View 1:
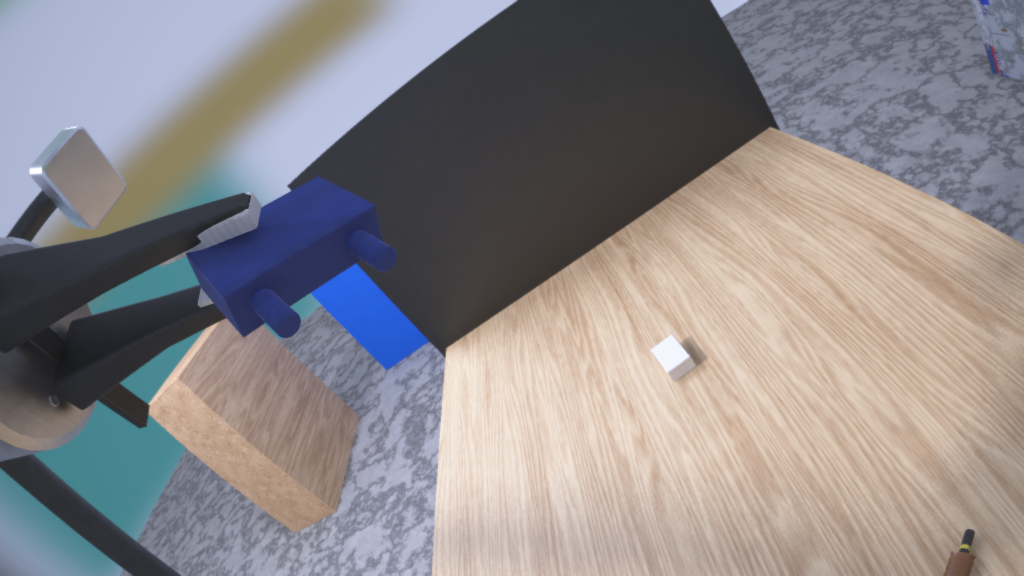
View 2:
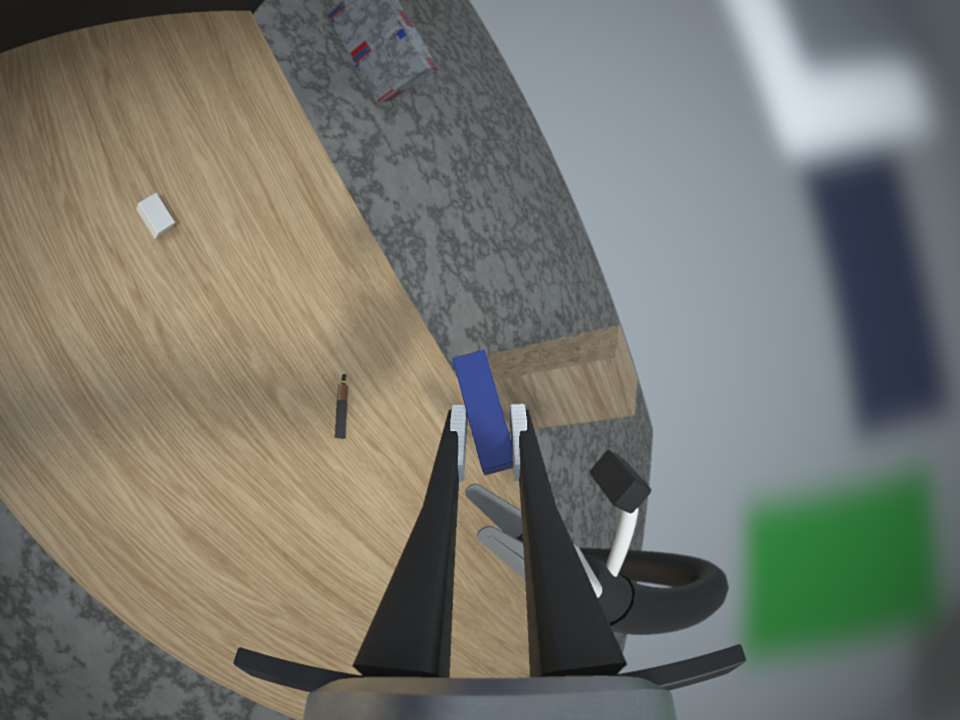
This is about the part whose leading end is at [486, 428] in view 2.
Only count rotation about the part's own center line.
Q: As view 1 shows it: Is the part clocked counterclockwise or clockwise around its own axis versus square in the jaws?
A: clockwise

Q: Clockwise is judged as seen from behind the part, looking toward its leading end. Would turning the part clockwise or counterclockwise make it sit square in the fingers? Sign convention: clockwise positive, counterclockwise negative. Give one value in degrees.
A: 14.7

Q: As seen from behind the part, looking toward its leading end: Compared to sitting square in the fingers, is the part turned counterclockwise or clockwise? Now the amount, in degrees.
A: 14.7° counterclockwise

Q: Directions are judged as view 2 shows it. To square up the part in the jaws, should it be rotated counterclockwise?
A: no
